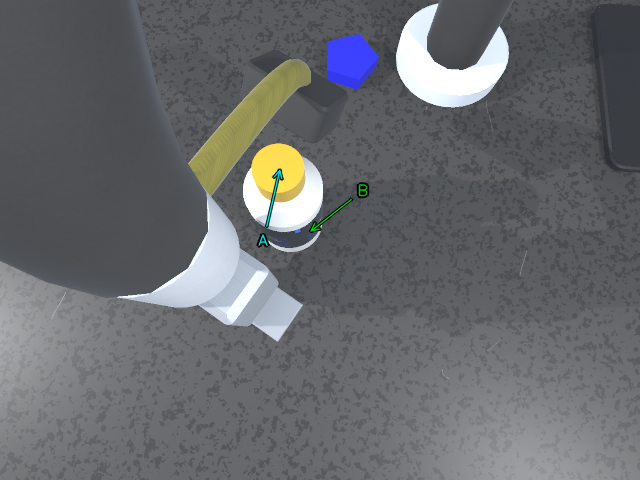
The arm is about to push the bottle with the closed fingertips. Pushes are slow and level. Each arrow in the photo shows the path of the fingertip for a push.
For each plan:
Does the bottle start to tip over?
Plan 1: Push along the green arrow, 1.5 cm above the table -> No.
